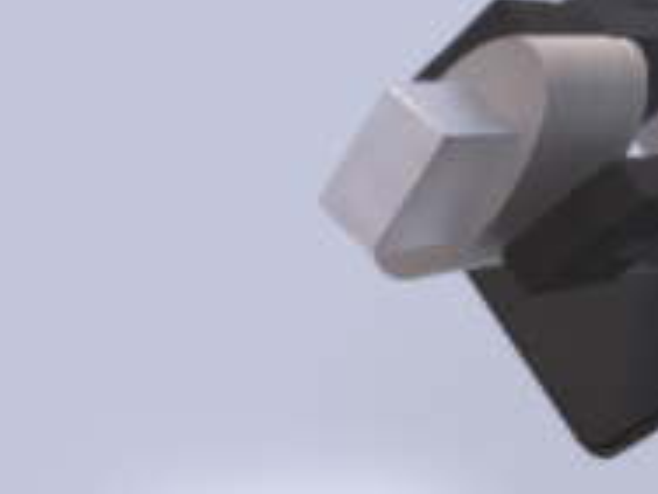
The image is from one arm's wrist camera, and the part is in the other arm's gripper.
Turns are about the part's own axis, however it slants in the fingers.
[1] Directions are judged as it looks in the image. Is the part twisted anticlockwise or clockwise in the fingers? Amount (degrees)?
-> 14° anticlockwise
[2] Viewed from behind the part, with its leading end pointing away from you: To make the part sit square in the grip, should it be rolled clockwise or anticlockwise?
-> Anticlockwise
